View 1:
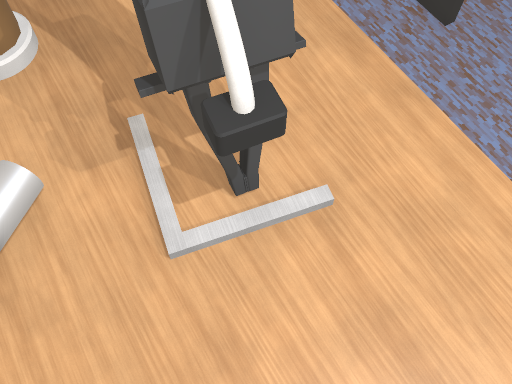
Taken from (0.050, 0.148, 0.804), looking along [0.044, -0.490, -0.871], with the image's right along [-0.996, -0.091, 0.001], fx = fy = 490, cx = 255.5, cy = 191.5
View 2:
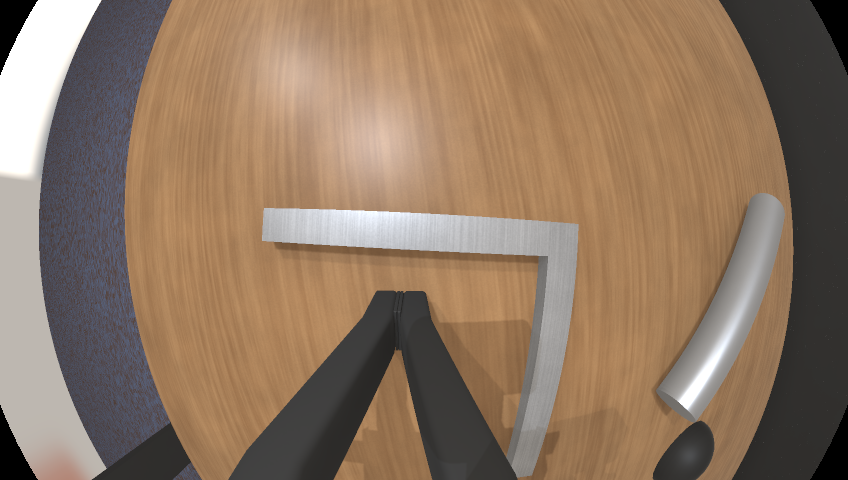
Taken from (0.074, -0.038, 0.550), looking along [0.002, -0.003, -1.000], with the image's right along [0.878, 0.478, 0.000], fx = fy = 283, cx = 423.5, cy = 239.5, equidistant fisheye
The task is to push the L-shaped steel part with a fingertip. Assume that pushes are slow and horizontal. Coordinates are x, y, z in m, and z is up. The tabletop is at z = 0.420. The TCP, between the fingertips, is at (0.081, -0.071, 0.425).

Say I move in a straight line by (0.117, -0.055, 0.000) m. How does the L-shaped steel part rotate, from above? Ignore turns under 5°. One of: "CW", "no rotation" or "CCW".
CCW
